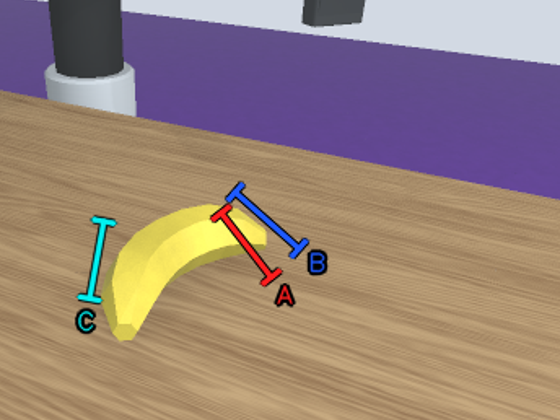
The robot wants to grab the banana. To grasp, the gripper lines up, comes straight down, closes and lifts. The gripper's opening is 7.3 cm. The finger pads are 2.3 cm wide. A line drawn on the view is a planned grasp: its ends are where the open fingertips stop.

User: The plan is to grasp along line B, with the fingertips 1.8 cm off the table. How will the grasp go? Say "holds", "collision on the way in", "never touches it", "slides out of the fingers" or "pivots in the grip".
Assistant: slides out of the fingers
